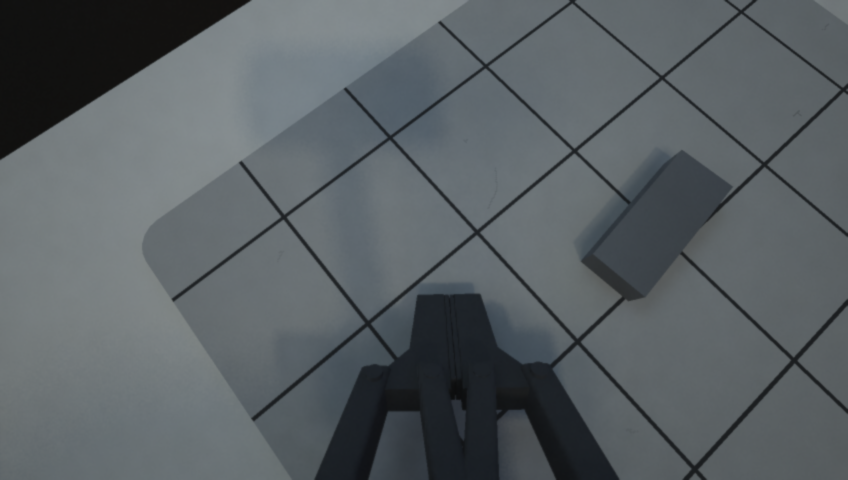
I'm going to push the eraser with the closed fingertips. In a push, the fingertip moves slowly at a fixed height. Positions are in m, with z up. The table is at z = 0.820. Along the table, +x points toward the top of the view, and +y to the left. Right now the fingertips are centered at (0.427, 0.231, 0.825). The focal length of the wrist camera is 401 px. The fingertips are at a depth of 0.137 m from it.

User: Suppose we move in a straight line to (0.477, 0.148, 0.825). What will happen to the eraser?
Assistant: It slides, and turns clockwise by about 25° (seen from above).

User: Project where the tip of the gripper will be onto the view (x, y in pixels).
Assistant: (668, 170)

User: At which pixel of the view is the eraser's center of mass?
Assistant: (655, 224)
